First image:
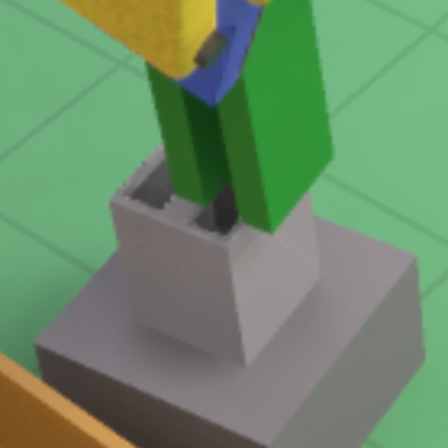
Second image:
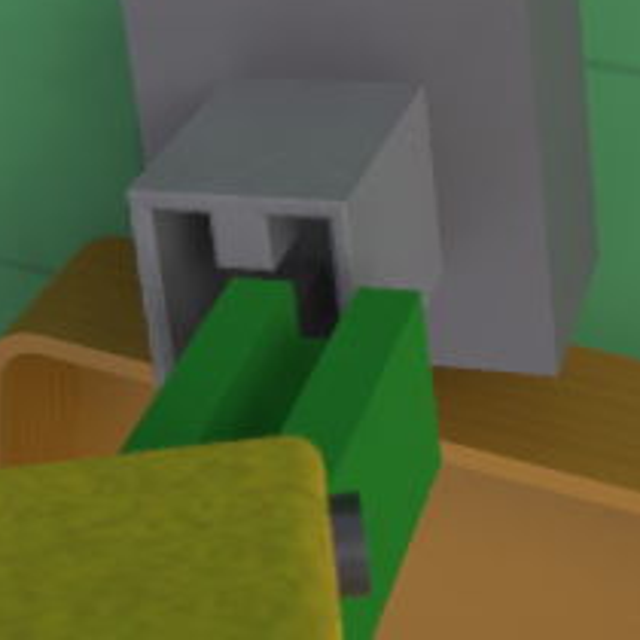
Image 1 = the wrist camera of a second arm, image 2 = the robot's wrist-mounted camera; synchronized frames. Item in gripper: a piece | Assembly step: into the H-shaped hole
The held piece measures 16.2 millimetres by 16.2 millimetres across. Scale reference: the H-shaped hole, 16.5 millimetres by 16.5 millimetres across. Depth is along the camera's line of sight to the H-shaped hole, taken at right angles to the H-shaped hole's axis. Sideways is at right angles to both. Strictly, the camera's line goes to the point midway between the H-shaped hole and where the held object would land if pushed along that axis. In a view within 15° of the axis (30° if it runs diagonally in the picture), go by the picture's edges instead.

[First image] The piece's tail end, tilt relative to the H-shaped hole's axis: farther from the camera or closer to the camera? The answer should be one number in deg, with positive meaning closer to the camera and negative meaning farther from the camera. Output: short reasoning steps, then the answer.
Tip at [255, 179]
10 mm back along its center line: [246, 129]
If it were straight, that would be at [248, 127]
The difference has a component of 1.8 px closer to the camera
At about 5.0 px/mm, that's 1.8 / 5.0 = 0.4 mm
Its tail end leans asin(0.4 / 10) = 2° that way, so its tip points farther from the camera
=> 2

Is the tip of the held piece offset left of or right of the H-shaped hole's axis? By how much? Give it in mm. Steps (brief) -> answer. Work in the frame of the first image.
Tip at [255, 179], H-shaped hole at [207, 176]
Gap along the axis ≈ 5.7 mm
Pushed straight in, it lands at [259, 207]
Its miss has a component of 46.7 px right
Scale that way ≈ 7.03 px/mm
Offset = 46.7 / 7.03 = 6.6 mm
=> Right, 6.6 mm

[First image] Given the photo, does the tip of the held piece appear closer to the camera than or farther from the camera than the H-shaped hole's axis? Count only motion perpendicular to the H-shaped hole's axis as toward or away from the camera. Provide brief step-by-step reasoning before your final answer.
The first image: tip at [255, 179], H-shaped hole at [207, 176]
The second image: tip at [338, 365], H-shaped hole at [246, 303]
Let g be the gap along the axis, d the offset away from the first image's camera, and s the offset to the right in the first image
s ≈ 6.6 mm
In the first image it looks -1.5 mm out along the axis: 0.72 g + 0.7 d - 0.01 s = -1.5
In the second image it looks 9.2 mm across the axis (right is positive): -0.97 d + 0.23 s = 9.2
Solving: g = 5.7 mm, d = -7.9 mm
=> Closer

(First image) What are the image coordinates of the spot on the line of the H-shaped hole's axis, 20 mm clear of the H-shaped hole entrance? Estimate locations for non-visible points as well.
[190, 73]

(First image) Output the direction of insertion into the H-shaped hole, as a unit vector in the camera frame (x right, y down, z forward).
[0.05, 0.72, 0.69]

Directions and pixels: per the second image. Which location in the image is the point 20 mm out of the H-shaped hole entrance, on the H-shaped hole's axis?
[158, 430]

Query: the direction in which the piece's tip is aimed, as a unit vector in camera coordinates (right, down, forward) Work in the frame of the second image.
[0.35, -0.34, 0.87]

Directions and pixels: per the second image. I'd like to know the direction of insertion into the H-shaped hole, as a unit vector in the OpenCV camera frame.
[0.36, -0.30, 0.88]

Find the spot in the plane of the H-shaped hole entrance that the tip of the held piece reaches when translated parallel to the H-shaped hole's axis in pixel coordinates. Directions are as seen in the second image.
[358, 330]

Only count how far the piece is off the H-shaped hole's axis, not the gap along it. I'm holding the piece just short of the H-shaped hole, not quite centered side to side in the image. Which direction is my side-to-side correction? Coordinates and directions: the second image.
Leftward.

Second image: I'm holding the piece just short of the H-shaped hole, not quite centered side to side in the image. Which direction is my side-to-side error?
Rightward.
